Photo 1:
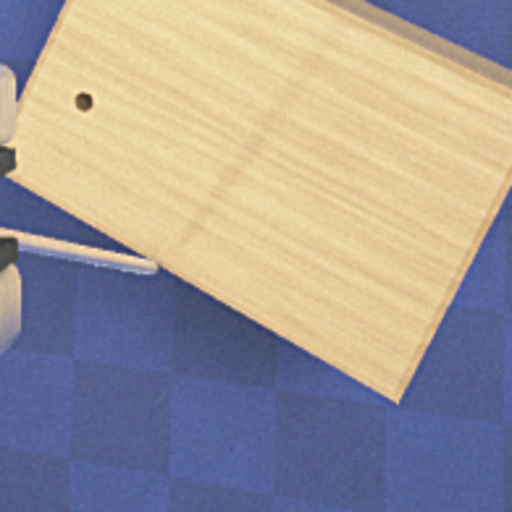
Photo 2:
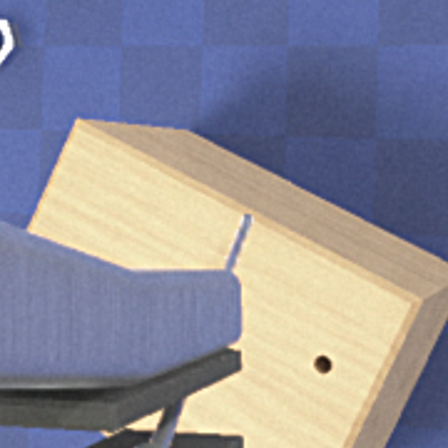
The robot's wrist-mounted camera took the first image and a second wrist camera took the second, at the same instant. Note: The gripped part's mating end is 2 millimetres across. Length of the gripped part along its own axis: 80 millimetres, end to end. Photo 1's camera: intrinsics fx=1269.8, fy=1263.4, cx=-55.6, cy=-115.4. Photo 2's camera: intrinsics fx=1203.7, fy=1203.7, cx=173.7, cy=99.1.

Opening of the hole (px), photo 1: (83, 101)
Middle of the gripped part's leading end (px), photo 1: (158, 269)
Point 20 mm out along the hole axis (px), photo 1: (45, 116)
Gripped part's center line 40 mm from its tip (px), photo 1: (31, 243)
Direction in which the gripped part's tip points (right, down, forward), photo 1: [0.50, 0.32, 0.80]
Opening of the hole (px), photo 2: (323, 364)
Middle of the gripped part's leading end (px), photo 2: (249, 214)
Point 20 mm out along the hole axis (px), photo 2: (288, 385)
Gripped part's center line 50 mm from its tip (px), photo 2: (200, 341)
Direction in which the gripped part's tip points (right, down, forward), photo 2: [0.18, -0.20, 0.96]
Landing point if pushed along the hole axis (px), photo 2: (253, 214)
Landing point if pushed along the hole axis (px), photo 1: (160, 266)
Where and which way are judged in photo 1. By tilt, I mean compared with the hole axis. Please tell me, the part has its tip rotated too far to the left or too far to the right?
Too far to the right.
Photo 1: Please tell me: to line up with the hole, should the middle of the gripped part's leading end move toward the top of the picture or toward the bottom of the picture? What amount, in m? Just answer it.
Up, 0.0229 m
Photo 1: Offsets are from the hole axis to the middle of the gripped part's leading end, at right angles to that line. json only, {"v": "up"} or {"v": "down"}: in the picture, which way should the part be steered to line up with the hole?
{"v": "up"}
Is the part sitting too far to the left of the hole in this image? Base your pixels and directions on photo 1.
No
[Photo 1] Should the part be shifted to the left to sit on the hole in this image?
Yes
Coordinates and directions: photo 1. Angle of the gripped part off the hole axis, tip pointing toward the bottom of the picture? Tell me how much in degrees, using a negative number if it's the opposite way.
+15
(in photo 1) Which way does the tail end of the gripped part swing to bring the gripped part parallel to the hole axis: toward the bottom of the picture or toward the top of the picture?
Down
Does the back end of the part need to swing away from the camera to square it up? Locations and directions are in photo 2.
Yes
